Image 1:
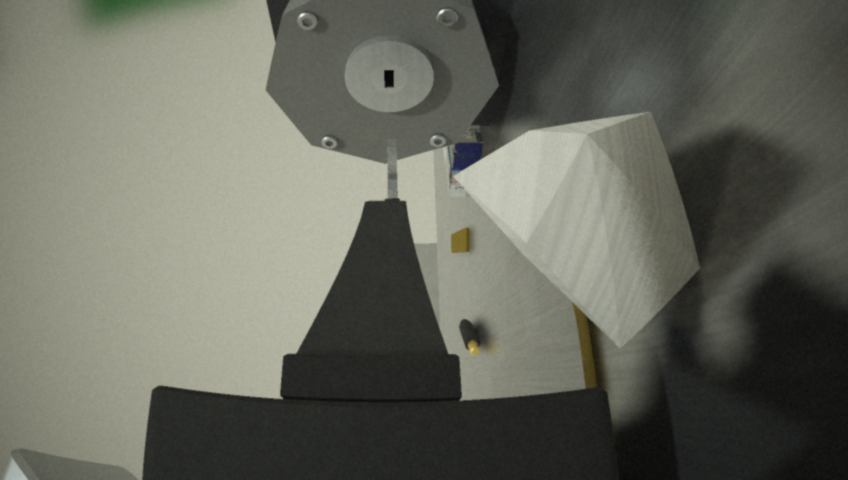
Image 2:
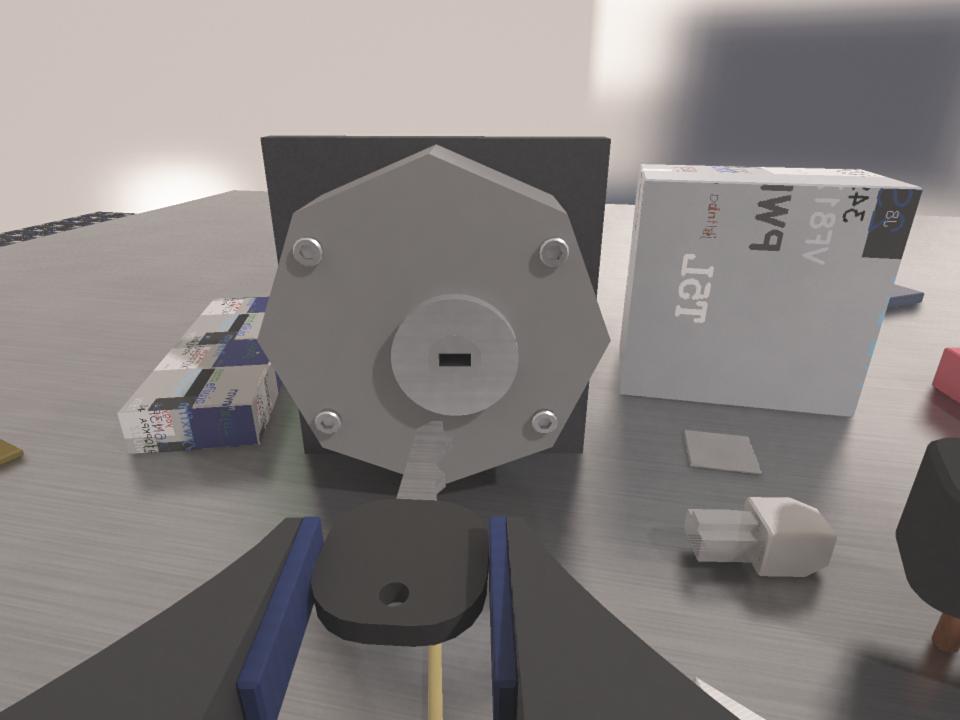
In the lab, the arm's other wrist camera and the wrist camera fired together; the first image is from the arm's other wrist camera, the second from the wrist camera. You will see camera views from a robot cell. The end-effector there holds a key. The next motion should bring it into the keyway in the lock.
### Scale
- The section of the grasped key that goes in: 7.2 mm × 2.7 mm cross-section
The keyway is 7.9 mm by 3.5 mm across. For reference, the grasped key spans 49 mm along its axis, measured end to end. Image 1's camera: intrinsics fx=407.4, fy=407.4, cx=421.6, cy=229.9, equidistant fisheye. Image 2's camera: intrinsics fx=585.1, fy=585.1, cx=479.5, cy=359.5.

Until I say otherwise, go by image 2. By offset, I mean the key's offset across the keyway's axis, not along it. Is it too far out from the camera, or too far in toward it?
Too far out from the camera, 1.8 mm.
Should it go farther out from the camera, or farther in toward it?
Farther in toward the camera, 1.8 mm.
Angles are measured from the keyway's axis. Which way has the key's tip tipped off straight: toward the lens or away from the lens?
Toward the lens, by 2°.
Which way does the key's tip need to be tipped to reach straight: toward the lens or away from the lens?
Away from the lens, by 2°.
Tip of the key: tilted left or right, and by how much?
Right by 4°
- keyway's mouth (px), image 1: [389, 78]
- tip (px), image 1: [391, 141]
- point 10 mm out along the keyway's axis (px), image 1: [388, 95]
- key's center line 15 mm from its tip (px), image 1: [392, 180]
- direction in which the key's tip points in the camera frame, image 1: [-0.05, -0.87, 0.48]
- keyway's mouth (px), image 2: [454, 360]
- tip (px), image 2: [437, 426]
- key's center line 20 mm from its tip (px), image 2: [422, 489]
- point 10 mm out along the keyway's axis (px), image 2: [453, 377]
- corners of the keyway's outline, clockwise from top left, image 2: [438, 353], [470, 353], [470, 366], [438, 366]
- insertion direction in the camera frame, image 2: [-0.01, -0.41, 0.91]
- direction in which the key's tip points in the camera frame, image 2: [0.06, -0.43, 0.90]
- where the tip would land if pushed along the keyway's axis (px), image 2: [444, 365]
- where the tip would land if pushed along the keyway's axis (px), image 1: [393, 84]
